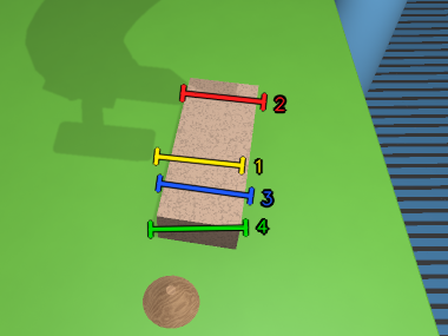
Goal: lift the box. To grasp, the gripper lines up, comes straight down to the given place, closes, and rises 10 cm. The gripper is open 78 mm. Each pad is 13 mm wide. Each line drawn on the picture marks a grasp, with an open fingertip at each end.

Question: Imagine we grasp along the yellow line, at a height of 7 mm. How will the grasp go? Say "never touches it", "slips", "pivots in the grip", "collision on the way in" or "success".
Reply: collision on the way in
